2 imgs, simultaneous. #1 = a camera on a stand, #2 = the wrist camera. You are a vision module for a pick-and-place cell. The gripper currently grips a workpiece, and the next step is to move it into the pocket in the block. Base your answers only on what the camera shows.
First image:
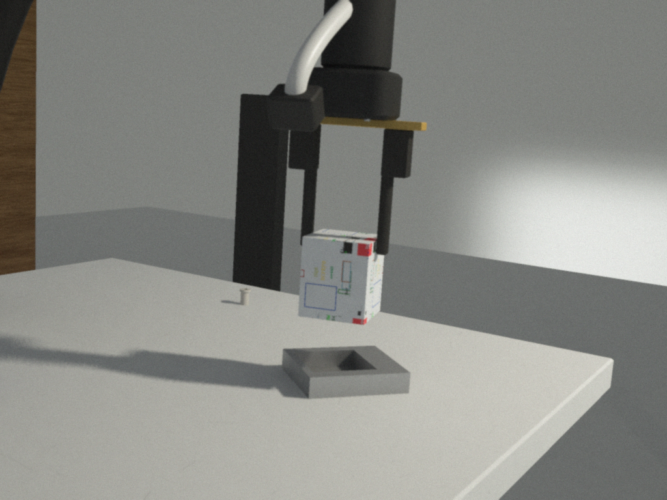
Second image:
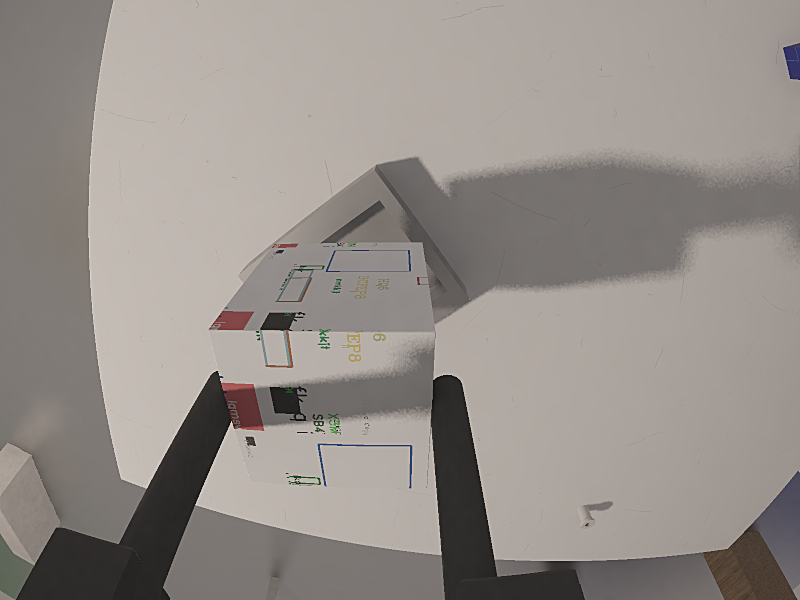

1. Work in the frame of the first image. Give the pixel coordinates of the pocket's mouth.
[334, 360]
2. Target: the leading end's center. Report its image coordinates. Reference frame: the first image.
[340, 313]
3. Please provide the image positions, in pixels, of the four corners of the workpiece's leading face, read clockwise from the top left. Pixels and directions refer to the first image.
[298, 316], [318, 302], [379, 310], [363, 325]
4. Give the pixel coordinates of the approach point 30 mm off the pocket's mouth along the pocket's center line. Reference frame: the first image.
[336, 323]
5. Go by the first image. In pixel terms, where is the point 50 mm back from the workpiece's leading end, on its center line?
[344, 249]
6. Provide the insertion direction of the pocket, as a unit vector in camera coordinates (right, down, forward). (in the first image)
[-0.06, 0.98, 0.17]
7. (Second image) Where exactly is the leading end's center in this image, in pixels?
[350, 309]
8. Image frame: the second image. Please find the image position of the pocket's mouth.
[367, 279]
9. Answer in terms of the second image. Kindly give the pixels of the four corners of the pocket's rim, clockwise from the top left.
[287, 267], [379, 200], [447, 291], [357, 347]
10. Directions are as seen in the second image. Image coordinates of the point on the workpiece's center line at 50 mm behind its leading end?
[332, 394]
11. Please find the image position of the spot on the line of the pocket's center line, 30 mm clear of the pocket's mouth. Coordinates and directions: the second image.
[362, 309]
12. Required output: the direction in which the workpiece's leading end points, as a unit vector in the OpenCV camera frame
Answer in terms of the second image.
[0.00, -0.43, 0.90]
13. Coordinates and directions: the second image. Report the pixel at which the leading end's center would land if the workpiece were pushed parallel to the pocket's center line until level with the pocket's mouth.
[359, 269]
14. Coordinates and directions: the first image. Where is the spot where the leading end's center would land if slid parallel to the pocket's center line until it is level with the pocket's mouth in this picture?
[336, 362]
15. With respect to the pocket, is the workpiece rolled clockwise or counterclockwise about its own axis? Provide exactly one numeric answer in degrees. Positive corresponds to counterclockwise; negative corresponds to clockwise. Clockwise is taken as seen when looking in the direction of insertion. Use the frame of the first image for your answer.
-36
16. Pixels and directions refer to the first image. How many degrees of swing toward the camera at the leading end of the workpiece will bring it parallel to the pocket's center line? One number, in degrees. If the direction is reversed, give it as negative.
0
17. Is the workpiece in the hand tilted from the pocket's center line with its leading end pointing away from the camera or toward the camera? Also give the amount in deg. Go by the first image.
0°
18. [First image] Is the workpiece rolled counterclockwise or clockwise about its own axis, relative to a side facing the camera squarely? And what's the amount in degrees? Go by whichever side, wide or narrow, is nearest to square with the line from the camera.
clockwise, 15°
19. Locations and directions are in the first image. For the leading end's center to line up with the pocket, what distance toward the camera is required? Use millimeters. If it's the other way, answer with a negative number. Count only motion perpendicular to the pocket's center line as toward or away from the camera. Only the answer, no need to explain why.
-6
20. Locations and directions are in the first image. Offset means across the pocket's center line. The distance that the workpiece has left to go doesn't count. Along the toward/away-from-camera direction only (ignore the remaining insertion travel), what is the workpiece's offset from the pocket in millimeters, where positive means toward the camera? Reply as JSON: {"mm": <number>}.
{"mm": 6}
